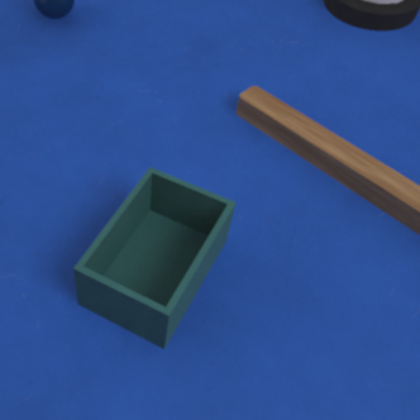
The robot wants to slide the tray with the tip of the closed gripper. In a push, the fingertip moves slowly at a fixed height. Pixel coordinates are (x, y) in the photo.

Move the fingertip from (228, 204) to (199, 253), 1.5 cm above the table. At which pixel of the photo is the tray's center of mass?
(156, 257)

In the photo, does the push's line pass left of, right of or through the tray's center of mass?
Right of it

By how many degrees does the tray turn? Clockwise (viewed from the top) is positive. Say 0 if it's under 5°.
19
